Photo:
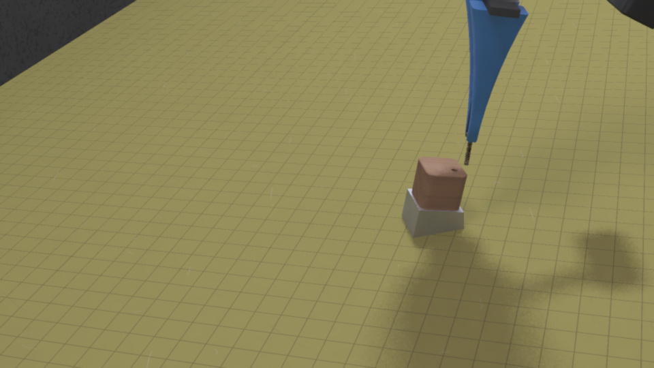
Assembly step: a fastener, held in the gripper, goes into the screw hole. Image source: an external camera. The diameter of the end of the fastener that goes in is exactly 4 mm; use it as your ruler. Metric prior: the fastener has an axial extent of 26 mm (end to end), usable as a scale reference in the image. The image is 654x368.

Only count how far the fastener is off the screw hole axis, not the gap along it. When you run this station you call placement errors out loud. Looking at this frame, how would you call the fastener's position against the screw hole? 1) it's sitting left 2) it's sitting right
2
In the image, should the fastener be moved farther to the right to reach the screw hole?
No
